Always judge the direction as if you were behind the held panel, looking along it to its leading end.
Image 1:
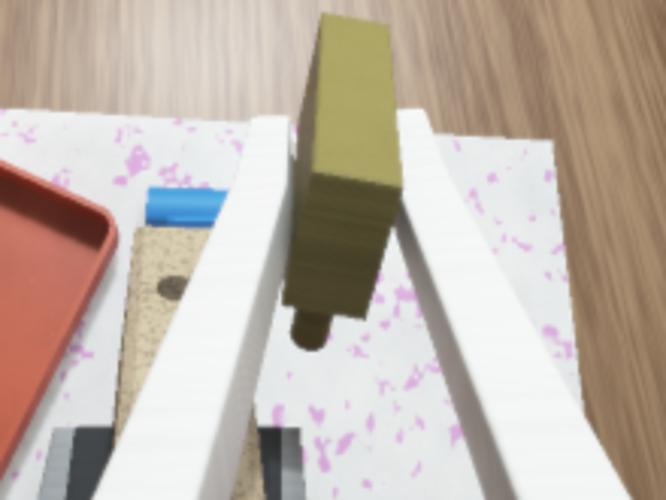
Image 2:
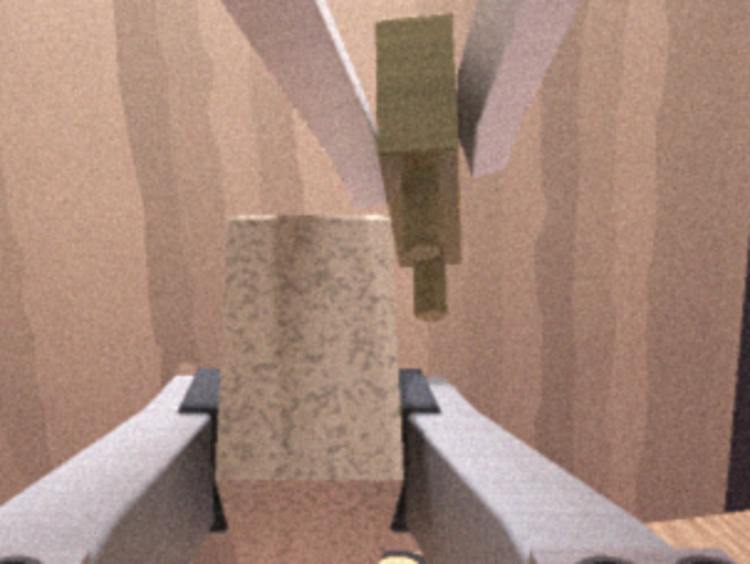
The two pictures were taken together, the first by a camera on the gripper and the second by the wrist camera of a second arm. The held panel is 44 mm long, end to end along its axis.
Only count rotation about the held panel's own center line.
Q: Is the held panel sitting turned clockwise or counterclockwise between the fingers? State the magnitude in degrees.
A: clockwise, 2 degrees
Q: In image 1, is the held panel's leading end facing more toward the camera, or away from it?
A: away
